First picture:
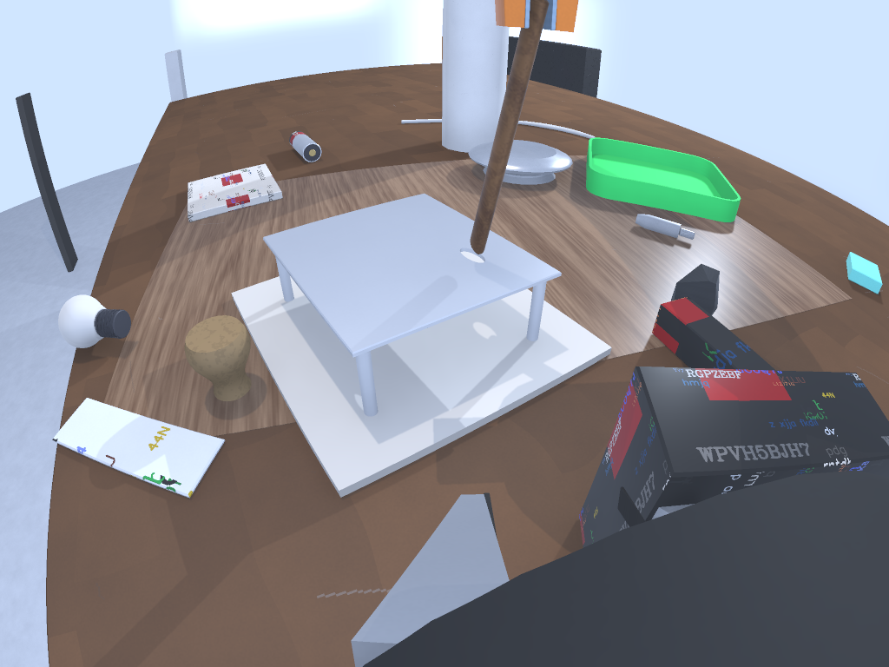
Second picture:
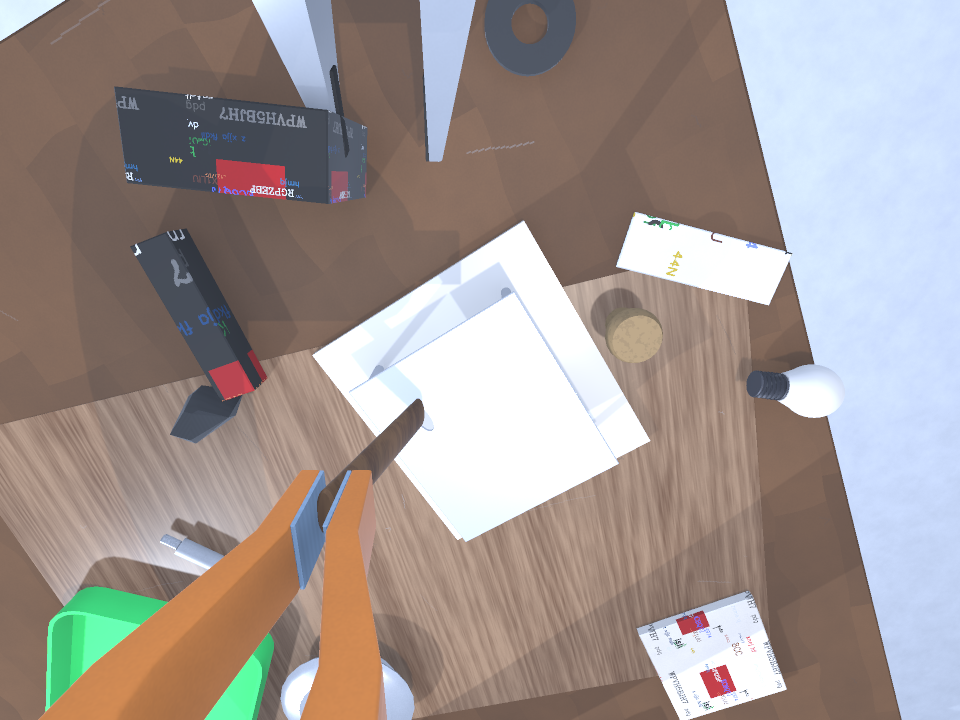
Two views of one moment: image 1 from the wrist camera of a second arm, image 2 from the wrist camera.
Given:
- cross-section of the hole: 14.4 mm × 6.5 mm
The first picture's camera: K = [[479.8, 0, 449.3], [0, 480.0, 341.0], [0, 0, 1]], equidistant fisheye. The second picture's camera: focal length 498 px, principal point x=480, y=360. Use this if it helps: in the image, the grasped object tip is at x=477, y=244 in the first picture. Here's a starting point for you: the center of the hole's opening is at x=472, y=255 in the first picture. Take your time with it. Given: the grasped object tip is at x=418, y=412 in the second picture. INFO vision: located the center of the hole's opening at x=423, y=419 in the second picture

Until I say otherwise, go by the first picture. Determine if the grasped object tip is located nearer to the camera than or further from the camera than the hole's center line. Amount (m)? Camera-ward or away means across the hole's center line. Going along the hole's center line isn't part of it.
Nearer, 0.007 m
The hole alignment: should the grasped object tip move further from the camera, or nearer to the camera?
Further
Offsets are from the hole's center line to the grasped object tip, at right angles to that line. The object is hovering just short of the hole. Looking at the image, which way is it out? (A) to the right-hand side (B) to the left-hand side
A
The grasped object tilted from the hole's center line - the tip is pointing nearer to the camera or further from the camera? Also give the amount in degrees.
Further, 8 deg
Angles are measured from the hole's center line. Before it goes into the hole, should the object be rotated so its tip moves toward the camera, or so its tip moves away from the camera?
It should be rotated so its tip moves toward the camera.
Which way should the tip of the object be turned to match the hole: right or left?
Right
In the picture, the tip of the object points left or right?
left
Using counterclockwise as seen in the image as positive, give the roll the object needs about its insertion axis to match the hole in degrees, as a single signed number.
32
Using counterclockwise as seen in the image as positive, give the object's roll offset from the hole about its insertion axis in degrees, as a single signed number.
-32
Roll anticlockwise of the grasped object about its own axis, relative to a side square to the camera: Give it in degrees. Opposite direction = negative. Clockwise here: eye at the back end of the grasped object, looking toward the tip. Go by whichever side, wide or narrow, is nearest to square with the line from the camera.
12
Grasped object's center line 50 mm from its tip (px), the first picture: x=507, y=122
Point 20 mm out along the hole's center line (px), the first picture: x=474, y=208
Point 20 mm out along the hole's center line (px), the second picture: x=418, y=440
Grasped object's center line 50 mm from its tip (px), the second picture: x=380, y=454
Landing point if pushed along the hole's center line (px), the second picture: x=420, y=404
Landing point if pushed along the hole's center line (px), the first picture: x=476, y=264
